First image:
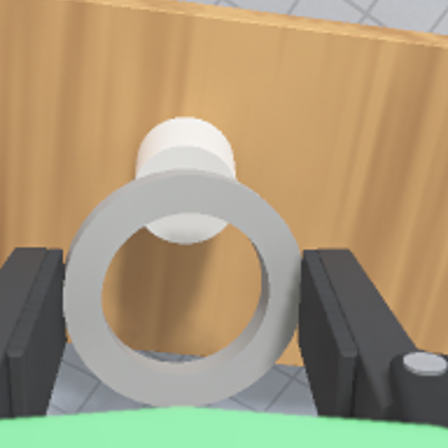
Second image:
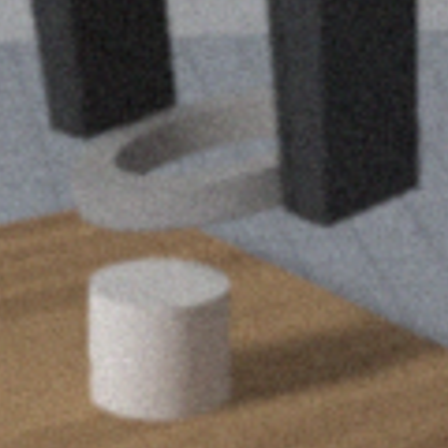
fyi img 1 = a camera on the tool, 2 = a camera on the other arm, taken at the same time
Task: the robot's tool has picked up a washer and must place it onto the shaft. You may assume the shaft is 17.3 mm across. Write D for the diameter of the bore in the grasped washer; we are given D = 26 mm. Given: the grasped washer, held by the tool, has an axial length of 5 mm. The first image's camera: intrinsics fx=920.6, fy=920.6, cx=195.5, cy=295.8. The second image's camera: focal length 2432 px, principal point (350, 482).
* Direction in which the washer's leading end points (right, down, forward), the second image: [0.21, 0.89, 0.41]
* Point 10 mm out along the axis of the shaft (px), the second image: (158, 205)
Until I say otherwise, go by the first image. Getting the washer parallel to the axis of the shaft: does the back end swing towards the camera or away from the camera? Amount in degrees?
Away, 10°
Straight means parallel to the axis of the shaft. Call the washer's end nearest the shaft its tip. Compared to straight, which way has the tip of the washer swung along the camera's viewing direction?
Away from the camera
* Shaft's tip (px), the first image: (185, 196)
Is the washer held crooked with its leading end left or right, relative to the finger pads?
Left
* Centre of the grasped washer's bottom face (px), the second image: (226, 174)
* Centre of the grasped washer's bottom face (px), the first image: (181, 286)
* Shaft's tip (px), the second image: (159, 282)
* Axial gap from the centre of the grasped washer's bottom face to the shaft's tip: 11.9 mm
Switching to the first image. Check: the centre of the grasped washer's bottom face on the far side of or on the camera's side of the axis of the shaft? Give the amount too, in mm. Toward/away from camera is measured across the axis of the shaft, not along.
Far side, 10.5 mm
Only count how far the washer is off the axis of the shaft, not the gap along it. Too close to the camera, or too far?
Too far.
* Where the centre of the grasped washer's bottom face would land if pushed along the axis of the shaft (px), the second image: (226, 265)
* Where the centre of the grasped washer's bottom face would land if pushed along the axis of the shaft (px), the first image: (181, 253)
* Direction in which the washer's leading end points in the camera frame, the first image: [-0.17, -0.32, 0.93]
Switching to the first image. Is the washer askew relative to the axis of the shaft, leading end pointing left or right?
Left
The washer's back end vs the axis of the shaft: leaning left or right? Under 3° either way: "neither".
Right
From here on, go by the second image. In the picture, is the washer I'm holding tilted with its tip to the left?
No
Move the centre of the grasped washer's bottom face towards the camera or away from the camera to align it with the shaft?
Towards
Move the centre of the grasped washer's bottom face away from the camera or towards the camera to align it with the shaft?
Towards
